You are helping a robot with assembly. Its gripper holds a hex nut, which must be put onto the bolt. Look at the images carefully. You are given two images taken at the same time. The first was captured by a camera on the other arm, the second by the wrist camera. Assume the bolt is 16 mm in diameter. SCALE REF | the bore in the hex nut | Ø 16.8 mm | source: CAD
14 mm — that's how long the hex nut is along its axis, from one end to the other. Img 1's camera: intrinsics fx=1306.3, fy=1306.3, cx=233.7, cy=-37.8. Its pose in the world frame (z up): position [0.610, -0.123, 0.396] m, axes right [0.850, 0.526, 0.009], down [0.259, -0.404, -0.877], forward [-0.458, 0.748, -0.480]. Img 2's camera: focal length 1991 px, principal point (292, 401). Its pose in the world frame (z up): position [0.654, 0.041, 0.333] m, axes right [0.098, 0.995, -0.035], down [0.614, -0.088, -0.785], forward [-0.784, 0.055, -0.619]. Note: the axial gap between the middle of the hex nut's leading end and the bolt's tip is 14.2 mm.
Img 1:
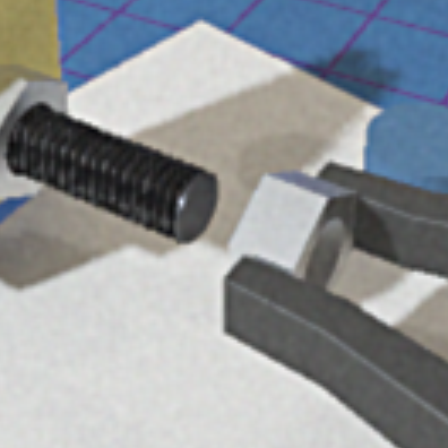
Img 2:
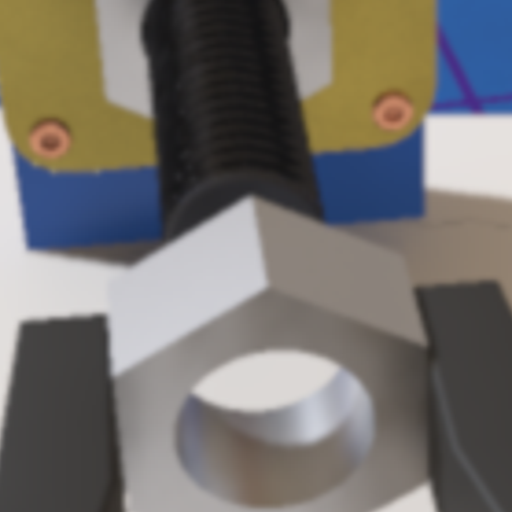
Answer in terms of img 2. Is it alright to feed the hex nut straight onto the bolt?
Yes. It's lined up and straight, so push it straight on.
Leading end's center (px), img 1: (261, 234)
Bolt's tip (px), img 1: (200, 209)
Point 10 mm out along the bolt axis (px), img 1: (243, 226)
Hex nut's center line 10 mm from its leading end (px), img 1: (307, 253)
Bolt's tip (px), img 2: (246, 246)
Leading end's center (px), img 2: (259, 336)
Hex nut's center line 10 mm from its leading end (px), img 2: (270, 405)
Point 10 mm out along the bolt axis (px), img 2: (255, 307)
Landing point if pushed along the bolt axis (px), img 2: (246, 246)
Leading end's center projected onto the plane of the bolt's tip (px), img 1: (200, 209)
